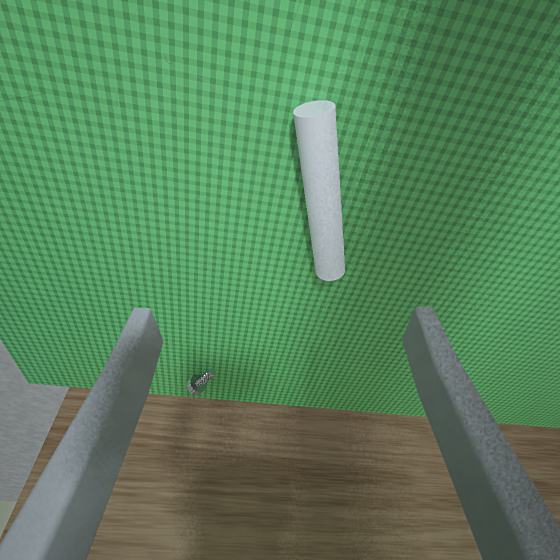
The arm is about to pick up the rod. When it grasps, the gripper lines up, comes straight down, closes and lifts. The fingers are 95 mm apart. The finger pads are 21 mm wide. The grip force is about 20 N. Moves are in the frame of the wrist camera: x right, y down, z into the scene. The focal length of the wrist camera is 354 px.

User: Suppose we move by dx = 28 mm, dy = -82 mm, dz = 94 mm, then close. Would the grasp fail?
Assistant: Yes

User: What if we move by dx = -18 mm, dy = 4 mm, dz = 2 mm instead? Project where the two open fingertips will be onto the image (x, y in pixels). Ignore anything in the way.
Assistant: (113, 335) and (358, 334)

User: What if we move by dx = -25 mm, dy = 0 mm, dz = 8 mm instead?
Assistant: (101, 323) and (337, 322)

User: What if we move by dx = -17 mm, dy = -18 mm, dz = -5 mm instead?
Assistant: (105, 279) and (365, 278)

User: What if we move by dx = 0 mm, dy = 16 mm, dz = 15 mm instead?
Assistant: (170, 358) and (394, 357)
